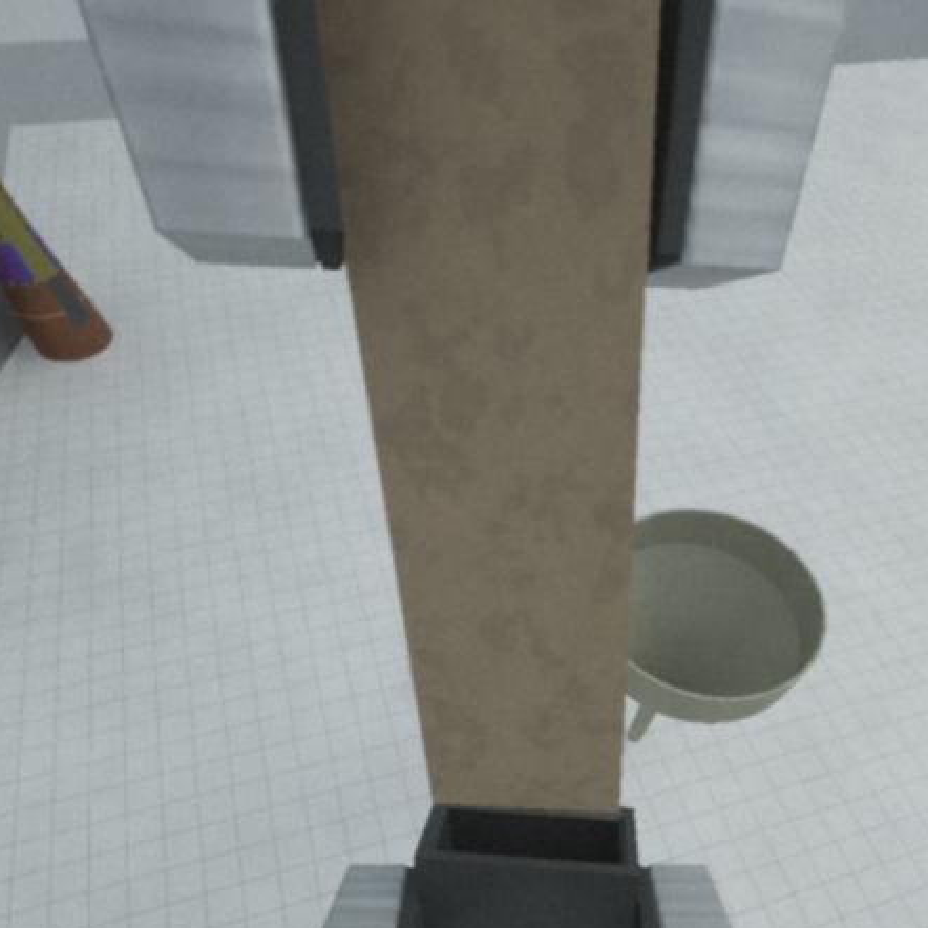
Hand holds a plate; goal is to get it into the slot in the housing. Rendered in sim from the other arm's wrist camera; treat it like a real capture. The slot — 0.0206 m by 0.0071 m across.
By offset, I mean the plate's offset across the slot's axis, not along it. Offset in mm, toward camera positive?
2 mm

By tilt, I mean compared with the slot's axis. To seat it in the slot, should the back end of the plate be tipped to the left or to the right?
right

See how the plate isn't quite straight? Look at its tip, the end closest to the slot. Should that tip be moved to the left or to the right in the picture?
Left

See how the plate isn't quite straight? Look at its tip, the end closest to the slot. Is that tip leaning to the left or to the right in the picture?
Right

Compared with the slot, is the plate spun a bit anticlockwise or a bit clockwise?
clockwise

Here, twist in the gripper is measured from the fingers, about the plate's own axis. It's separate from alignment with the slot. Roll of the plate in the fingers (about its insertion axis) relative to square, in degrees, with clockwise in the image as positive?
23°

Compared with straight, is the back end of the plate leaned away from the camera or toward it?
Away from the camera

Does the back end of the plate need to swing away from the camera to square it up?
No
